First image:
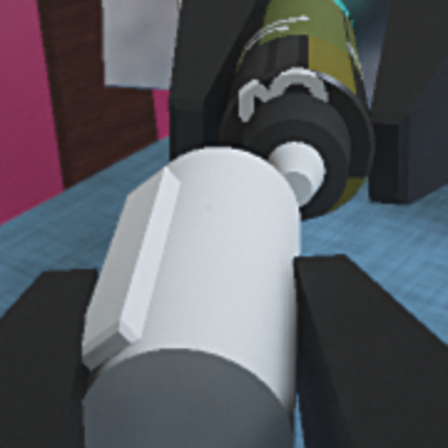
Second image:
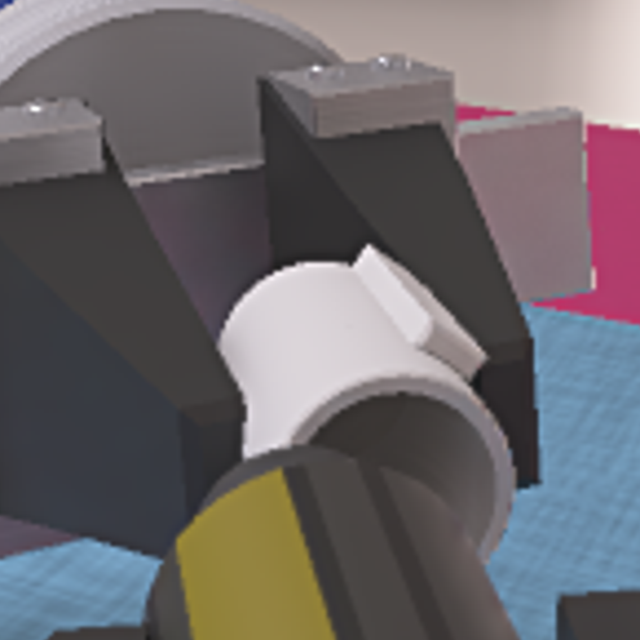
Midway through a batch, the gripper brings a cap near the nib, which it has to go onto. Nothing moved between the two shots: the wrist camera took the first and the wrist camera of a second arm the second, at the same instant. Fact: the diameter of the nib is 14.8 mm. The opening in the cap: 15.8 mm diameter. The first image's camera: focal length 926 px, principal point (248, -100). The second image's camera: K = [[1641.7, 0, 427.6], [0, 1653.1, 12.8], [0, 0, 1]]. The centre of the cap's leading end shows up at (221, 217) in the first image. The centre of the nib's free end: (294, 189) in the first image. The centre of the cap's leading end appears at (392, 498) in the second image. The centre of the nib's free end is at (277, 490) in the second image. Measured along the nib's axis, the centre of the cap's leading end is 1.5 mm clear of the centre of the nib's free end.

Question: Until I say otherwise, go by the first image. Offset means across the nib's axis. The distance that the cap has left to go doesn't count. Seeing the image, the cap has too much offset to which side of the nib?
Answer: The left
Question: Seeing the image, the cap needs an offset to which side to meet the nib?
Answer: The right
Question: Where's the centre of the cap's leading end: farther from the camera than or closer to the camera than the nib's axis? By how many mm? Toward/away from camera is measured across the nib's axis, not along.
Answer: farther, 4 mm
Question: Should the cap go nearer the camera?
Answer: Yes
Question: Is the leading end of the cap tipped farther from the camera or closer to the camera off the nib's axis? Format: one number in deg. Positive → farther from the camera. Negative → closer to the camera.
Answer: -9
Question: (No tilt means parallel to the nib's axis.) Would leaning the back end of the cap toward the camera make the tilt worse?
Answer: No
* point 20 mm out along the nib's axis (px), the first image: (291, 271)
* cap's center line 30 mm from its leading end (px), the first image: (189, 412)
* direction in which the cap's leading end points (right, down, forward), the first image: [0.07, -0.24, 0.97]
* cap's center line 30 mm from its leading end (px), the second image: (322, 372)
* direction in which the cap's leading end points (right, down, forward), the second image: [0.23, 0.09, -0.97]
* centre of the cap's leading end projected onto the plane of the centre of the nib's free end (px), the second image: (397, 509)
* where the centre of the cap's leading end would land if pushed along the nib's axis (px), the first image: (223, 211)
